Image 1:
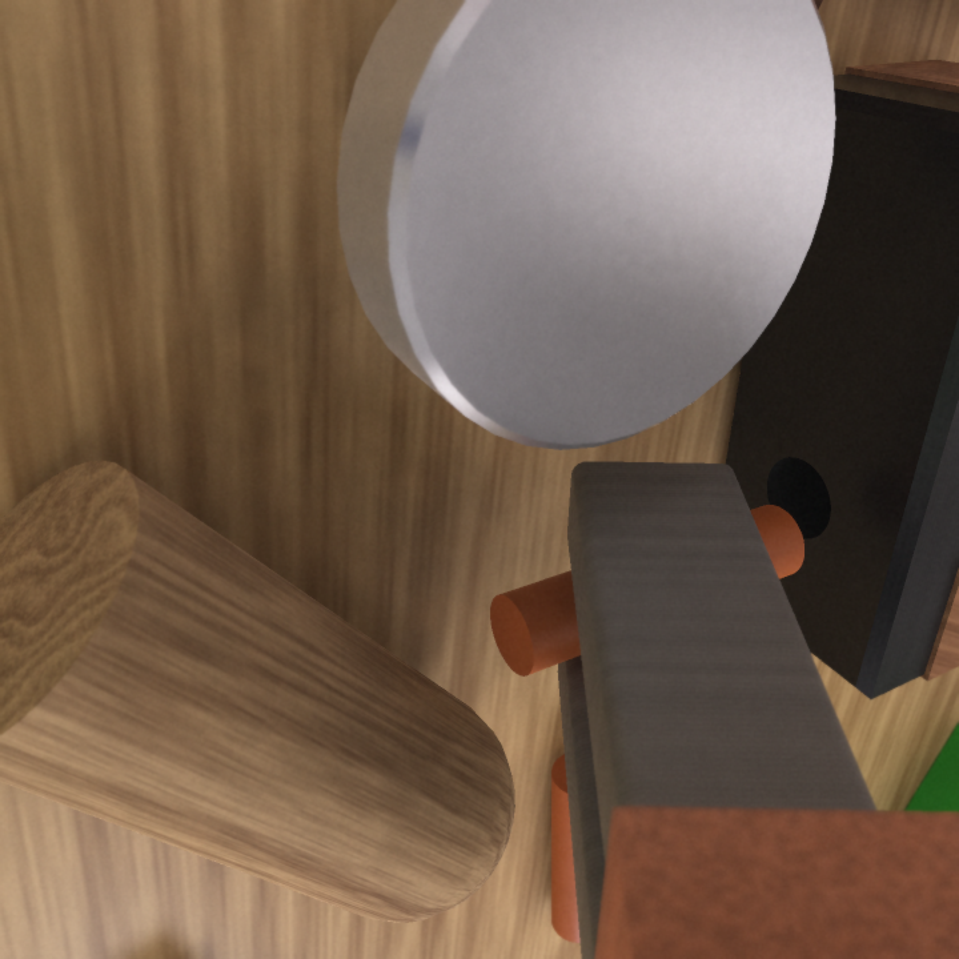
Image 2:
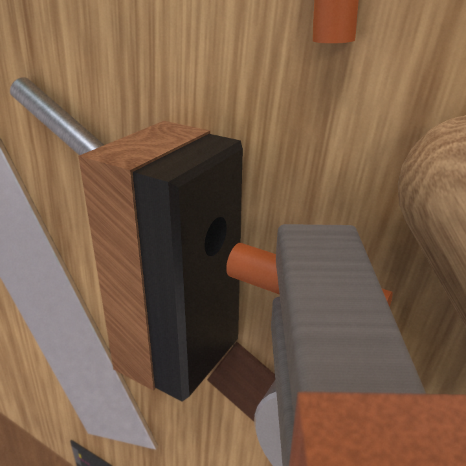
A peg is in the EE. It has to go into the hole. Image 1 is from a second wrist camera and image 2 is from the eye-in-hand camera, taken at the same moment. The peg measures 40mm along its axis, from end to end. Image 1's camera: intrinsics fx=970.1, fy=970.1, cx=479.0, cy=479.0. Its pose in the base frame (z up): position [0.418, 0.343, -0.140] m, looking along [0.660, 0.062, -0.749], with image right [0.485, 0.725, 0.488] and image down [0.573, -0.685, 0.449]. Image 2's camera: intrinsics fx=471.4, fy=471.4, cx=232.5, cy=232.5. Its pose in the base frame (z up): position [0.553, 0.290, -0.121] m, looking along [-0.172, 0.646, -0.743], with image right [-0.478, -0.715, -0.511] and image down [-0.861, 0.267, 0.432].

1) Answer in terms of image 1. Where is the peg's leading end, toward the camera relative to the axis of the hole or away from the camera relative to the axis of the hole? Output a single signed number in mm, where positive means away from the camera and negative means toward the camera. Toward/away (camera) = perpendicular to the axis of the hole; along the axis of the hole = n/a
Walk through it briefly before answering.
Image 1: tip at [776, 540], hole at [797, 498]
Image 2: tip at [235, 259], hole at [215, 236]
Let g be the gap along the axis, d the offset away from image 1's camera, and s the offset downward in image 1
s ≈ 4.4 mm
In image 1 it looks 4.3 mm out along the axis: 0.74 g + 0.67 d - 0.01 s = 4.3
In image 2 it looks 4.2 mm across the axis (down is positive): -0.98 d - 0.2 s = 4.2
Solving: g = 10.6 mm, d = -5.2 mm
Final answer: -5.2
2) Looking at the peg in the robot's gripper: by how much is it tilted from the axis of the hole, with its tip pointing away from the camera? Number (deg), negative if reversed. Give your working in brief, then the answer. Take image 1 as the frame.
If it were straight, the peg would be seen about 50° from end-on
It's seen about 49° from end-on
Its tail end leans 50 - 49 = 1° toward the camera, so its tip points away from the camera
Final answer: 1
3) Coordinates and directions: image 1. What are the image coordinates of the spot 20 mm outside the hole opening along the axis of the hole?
[686, 535]
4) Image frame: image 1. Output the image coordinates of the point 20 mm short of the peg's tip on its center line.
[655, 583]
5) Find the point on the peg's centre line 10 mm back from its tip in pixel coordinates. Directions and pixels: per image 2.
[268, 271]
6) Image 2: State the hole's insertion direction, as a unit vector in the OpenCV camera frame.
[-0.86, -0.27, 0.43]
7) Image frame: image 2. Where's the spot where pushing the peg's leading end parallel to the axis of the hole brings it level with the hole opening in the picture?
[202, 248]
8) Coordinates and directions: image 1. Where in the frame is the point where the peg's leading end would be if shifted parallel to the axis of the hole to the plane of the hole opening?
[835, 519]
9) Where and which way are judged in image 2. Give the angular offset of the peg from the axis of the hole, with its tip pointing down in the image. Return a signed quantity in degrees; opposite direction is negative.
0
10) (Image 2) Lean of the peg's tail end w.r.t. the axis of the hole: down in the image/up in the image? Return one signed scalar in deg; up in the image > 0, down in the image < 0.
0
